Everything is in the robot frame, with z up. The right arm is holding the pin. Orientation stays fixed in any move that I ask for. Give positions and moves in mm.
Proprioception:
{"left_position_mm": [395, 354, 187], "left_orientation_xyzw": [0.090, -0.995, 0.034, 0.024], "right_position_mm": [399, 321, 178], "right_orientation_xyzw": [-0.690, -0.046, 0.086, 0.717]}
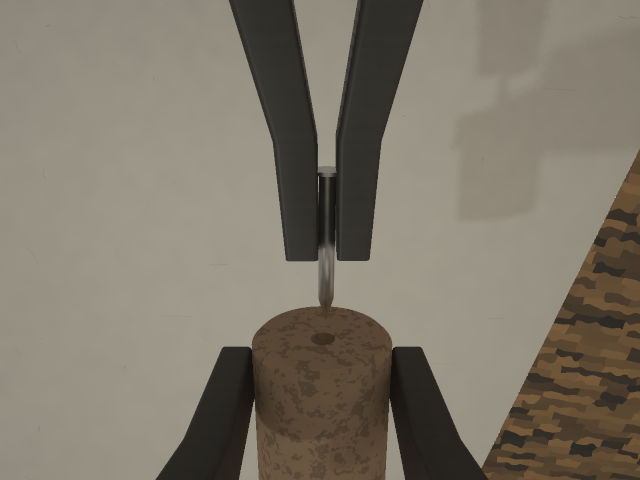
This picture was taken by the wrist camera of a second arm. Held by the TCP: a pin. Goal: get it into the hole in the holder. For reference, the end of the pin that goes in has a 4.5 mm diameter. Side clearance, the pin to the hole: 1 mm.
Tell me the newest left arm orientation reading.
[0.090, -0.995, 0.034, 0.024]

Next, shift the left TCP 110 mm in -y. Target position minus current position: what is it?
[0, -110, 0]
